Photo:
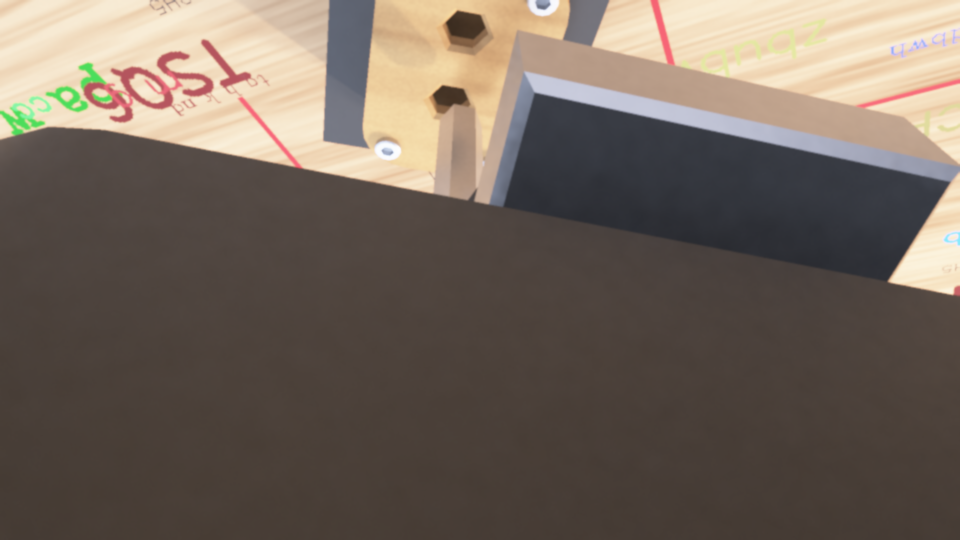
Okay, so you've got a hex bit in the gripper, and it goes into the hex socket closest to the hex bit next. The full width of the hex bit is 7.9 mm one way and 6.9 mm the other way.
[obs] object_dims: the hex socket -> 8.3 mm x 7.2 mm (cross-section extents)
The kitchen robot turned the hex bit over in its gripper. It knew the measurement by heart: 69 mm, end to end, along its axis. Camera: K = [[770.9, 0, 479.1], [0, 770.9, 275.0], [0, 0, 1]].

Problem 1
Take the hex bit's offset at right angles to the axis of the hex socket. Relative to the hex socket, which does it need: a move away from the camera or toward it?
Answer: away

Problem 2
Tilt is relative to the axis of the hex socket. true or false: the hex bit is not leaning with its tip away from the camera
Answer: false

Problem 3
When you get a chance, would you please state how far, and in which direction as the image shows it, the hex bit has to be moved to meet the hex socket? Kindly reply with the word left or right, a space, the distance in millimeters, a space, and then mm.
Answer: left 2.4 mm
